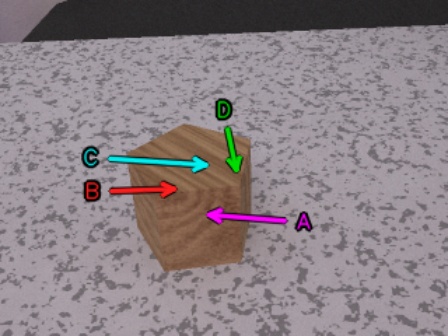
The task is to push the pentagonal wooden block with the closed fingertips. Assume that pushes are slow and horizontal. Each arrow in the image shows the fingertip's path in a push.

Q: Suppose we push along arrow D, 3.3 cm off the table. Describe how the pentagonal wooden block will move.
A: It slides, and turns clockwise by about 35° (seen from above).

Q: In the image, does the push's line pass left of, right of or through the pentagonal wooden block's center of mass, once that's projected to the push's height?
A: Right of it

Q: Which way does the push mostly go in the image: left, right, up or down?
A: down
